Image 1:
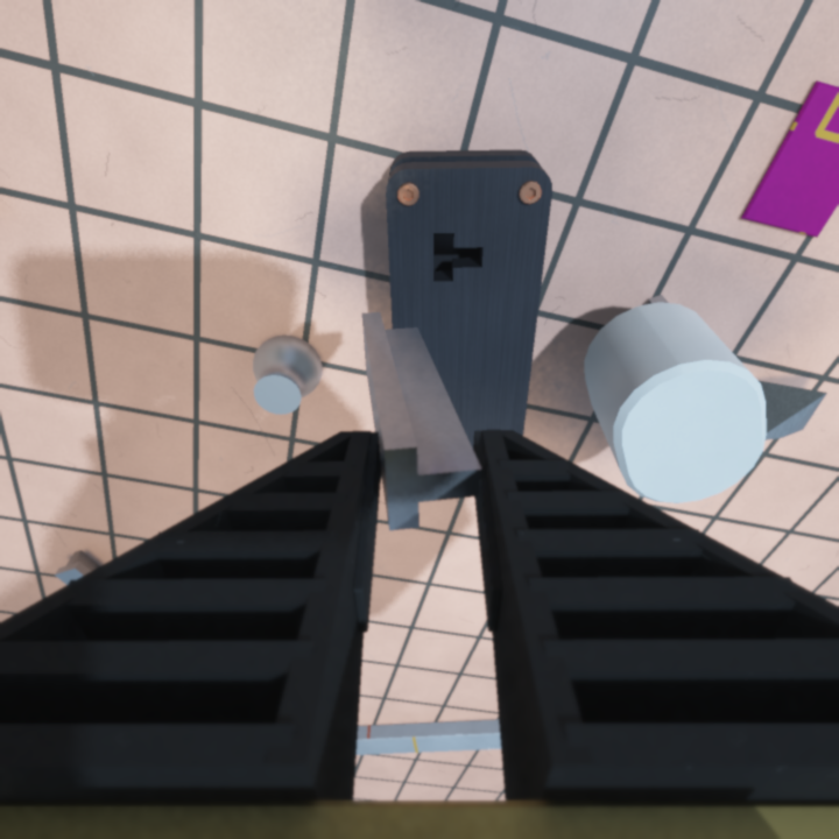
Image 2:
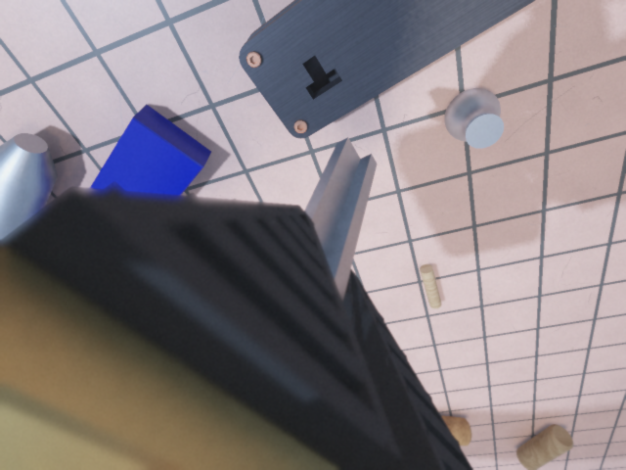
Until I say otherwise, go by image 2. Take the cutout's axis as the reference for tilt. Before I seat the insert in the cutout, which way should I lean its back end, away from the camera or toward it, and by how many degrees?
Away from the camera, by 2.6 degrees.
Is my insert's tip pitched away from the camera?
Yes.
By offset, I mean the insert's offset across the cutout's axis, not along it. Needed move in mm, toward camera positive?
12.4 mm
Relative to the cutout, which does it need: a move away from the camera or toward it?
toward
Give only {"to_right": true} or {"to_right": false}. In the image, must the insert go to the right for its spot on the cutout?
{"to_right": false}
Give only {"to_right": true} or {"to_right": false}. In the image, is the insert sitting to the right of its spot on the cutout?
{"to_right": true}
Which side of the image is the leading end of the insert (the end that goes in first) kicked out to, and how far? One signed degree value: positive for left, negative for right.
-12.4°
